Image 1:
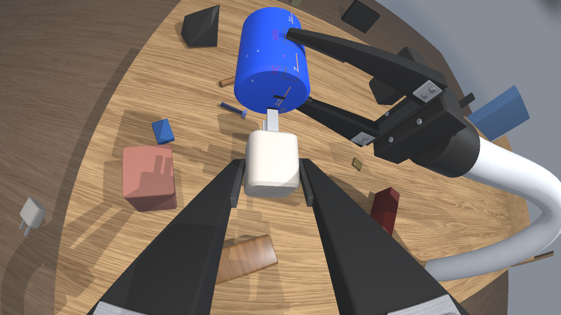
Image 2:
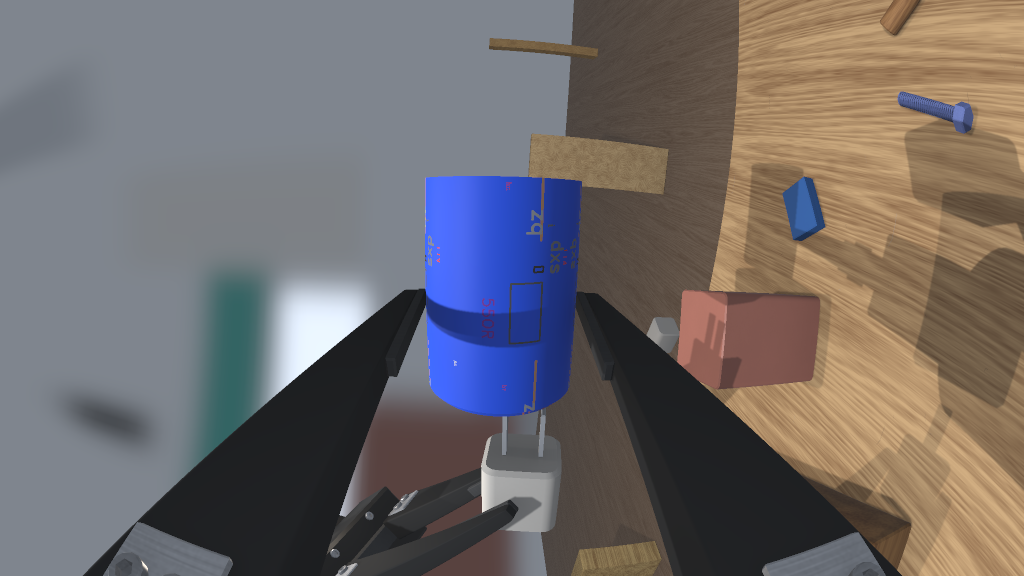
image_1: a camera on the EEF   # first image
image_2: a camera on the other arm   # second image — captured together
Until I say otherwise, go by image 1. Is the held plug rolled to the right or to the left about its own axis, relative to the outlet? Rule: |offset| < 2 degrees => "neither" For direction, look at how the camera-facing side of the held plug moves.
Left
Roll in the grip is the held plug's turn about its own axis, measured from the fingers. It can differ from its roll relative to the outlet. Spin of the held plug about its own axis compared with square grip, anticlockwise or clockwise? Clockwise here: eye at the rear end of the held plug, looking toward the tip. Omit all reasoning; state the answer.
Clockwise
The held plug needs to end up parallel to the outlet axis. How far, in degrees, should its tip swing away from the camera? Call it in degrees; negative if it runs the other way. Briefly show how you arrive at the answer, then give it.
Tip at x=270, y=115
30 mm back along its center line: x=270, y=161
If it were straight, that would be at x=270, y=161
The difference has a component of 0.0 px further from the camera
At about 0.68 px/mm, that's 0.0 / 0.68 = 0.0 mm
Its rear end leans asin(0.0 / 30) = 0° that way
So: 0
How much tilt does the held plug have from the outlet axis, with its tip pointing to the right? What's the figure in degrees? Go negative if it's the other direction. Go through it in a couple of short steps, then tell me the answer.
Tip at x=270, y=115
30 mm back along its center line: x=270, y=161
If it were straight, that would be at x=270, y=161
The difference has a component of 0.0 px to the left
At about 1.83 px/mm, that's 0.0 / 1.83 = 0.0 mm
Its rear end leans asin(0.0 / 30) = 0° that way
So: 0
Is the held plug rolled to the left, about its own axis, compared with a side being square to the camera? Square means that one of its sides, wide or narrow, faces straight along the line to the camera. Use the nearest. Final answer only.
No
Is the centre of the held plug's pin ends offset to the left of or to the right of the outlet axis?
Left
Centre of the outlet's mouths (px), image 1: x=275, y=103
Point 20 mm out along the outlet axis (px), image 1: x=276, y=130
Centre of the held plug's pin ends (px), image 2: x=524, y=409
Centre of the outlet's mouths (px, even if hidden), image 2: x=521, y=390
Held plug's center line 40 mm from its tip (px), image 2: x=520, y=497
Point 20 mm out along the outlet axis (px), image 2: x=519, y=442
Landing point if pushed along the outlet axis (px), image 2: x=525, y=386
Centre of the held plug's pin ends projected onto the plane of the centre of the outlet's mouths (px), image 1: x=270, y=103
